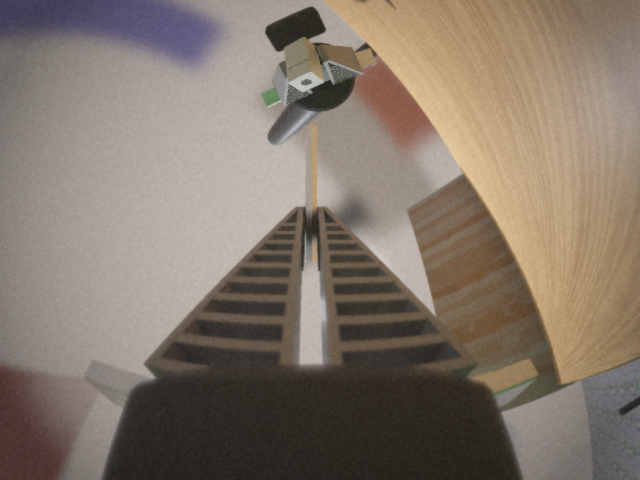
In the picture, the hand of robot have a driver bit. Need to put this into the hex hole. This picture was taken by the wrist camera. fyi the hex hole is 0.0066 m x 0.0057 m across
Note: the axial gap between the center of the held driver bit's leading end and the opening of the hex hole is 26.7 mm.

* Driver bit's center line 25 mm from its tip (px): (311, 172)

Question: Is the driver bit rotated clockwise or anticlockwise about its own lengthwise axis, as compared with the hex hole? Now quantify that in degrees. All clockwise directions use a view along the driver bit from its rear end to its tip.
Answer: Hard to tell from this view: probably between 18.0° clockwise and 21.0° anticlockwise. A closer look or another angle would help.
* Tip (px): (311, 125)
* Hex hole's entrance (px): (306, 82)

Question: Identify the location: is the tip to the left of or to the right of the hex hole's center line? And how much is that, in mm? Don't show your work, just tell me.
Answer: 1.1 mm left

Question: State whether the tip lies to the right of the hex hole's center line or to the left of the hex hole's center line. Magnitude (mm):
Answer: 1.1 mm left
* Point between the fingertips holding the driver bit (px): (310, 216)
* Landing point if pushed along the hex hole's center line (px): (304, 83)

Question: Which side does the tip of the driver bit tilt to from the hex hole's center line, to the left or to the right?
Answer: Right

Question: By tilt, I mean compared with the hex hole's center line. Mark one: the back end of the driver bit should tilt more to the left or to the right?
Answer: right
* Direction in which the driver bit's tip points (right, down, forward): [0.00, -1.00, 0.03]

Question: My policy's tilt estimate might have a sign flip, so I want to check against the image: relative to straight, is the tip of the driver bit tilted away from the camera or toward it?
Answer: The tip is tilted away from the camera.

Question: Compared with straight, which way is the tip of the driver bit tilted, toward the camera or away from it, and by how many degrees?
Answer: Away from the camera, 2.5°
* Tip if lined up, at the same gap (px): (313, 124)
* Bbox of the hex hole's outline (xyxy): [300, 79, 311, 85]
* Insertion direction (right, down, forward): [-0.14, -0.99, 0.00]
